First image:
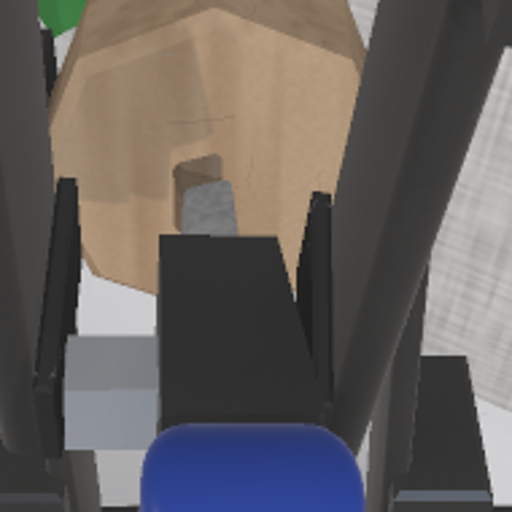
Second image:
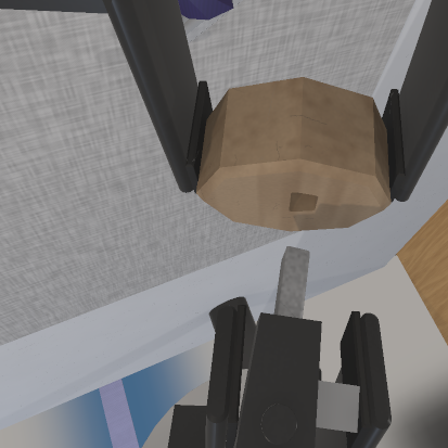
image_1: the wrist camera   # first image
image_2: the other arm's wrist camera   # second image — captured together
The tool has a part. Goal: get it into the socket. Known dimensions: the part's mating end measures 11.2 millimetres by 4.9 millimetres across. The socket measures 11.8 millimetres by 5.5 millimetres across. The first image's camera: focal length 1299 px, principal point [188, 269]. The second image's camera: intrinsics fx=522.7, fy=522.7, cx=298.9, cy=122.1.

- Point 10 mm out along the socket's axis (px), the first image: [195, 252]
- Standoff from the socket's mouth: 10 mm
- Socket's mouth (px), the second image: [303, 202]
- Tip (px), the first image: [204, 222]
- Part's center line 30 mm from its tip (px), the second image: [274, 424]
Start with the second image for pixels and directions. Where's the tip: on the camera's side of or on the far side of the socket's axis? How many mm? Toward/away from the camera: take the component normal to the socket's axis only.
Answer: Far side, 4 mm
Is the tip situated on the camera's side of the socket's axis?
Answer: No
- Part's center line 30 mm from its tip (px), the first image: [227, 424]
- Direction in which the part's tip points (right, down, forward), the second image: [0.12, -0.87, 0.47]
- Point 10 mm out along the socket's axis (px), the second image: [301, 251]
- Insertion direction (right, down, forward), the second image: [0.04, -0.88, 0.47]
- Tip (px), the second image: [295, 254]
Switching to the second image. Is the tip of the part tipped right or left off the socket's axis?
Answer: Right
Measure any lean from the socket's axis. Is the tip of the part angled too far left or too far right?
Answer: Too far right
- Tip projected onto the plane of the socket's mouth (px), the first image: [206, 171]
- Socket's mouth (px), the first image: [198, 198]
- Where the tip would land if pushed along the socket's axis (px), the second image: [297, 208]
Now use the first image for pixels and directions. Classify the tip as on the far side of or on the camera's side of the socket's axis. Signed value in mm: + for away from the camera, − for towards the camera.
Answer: -4
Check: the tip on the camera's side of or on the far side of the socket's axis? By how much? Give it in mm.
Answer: Camera's side, 4 mm
